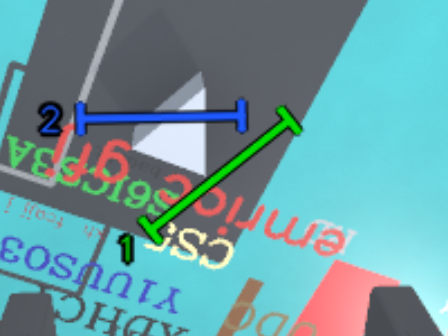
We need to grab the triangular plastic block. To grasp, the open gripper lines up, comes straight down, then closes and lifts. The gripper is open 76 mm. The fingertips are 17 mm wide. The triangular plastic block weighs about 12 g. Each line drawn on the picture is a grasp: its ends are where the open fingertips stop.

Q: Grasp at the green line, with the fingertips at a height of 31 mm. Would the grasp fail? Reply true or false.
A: true
